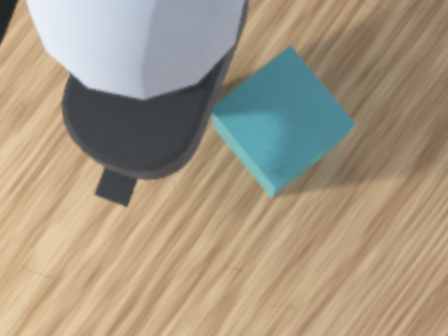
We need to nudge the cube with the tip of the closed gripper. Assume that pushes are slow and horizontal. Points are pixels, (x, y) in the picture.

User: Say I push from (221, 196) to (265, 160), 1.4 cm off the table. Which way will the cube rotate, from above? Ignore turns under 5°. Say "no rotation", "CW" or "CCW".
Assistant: CCW
